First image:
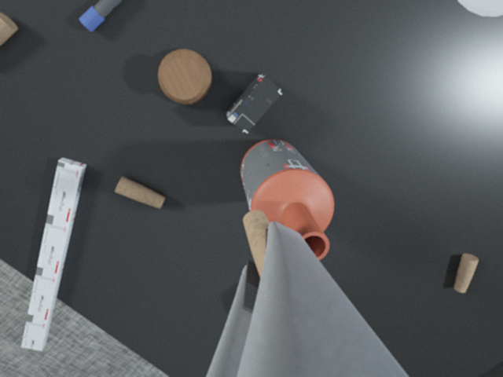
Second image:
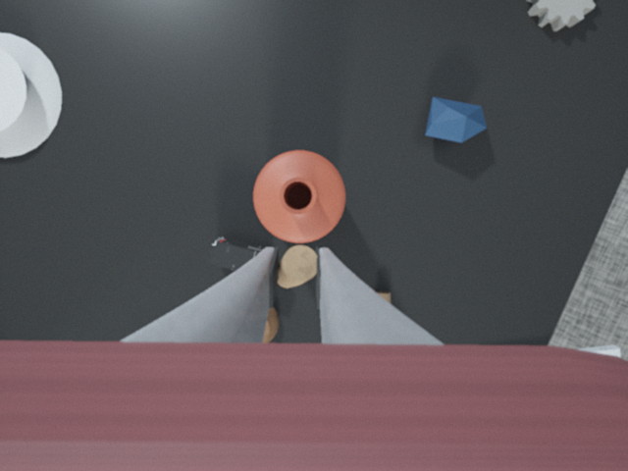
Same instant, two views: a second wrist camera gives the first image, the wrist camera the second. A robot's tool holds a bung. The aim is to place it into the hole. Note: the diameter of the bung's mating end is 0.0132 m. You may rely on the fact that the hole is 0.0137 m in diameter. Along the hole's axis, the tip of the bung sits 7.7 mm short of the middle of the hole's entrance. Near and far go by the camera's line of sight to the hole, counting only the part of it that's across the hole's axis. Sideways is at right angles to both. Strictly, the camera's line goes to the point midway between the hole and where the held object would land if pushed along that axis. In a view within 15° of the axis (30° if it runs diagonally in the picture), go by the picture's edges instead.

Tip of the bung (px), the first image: (254, 218)
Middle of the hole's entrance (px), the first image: (312, 247)
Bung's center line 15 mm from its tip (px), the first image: (263, 241)
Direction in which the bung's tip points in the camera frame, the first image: [-0.28, -0.60, 0.75]
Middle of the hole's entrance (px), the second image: (297, 195)
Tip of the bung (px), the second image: (287, 276)
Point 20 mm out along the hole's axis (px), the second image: (297, 195)
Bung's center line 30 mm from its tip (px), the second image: (297, 266)
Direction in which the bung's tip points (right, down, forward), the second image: [-0.20, 0.22, 0.95]
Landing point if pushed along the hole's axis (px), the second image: (287, 273)
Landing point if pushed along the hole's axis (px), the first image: (252, 211)

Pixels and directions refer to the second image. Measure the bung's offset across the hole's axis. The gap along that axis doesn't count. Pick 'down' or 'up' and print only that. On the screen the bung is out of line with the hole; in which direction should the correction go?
up

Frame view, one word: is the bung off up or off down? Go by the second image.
down

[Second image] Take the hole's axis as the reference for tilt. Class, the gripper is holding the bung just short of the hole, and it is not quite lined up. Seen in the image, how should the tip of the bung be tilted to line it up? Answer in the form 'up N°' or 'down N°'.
up 17°

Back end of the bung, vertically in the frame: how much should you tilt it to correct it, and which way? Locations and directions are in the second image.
17°, down

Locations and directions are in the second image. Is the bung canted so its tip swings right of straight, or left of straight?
Left

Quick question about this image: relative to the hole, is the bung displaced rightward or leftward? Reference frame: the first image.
It's displaced leftward.

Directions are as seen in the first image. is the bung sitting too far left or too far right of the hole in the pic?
too far left
